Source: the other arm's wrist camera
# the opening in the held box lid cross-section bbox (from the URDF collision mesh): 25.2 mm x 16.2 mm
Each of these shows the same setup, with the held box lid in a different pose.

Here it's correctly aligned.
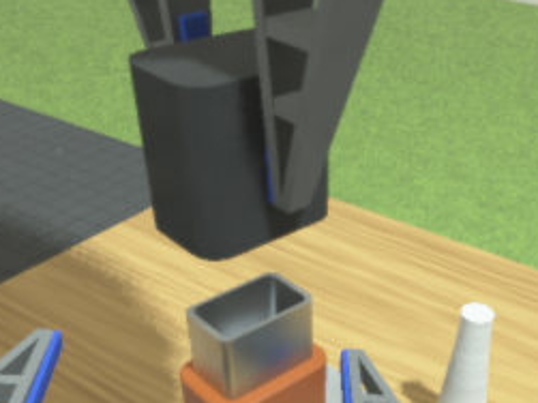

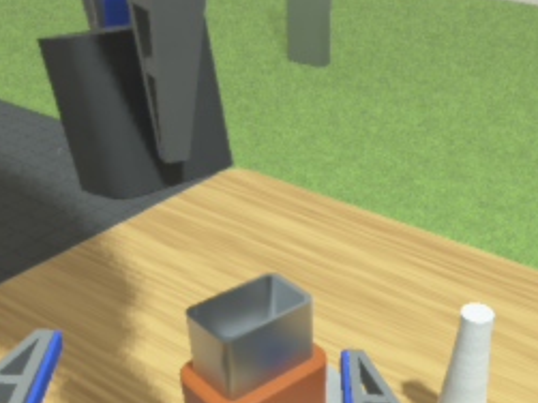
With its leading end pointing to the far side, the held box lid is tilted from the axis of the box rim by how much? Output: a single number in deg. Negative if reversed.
-12
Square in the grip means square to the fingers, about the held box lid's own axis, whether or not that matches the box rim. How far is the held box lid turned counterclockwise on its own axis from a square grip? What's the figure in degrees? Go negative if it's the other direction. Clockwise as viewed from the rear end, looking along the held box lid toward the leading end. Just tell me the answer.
16
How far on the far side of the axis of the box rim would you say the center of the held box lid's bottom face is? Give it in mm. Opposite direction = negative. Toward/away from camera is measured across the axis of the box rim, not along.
28
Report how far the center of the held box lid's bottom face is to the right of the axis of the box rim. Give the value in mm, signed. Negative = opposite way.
-16

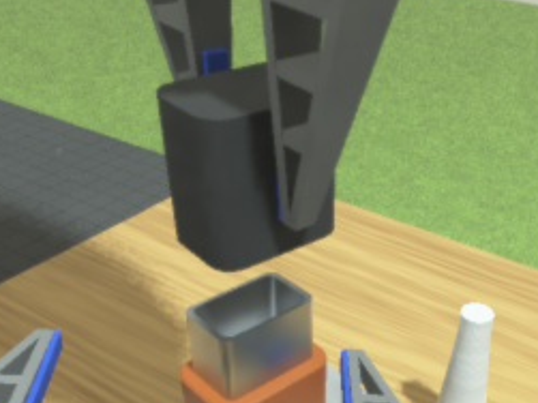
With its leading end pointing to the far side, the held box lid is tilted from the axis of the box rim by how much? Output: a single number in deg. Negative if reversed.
0
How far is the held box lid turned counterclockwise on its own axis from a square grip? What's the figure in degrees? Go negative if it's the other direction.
0
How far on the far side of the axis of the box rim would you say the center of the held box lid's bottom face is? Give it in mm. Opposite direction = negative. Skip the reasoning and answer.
10
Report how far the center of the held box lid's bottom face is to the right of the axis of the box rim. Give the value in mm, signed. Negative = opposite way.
2
